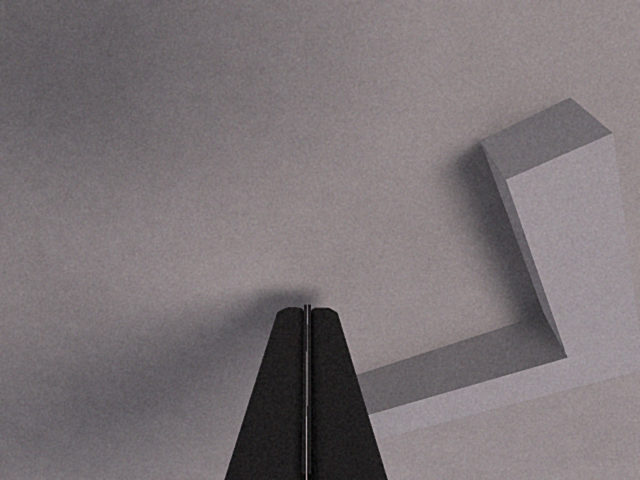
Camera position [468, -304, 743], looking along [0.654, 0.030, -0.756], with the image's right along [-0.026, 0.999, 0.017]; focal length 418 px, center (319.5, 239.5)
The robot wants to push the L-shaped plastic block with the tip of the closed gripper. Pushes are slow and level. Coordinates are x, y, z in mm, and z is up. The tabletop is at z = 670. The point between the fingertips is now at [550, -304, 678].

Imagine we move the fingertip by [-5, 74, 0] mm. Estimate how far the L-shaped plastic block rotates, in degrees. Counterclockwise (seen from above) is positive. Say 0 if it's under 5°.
-23
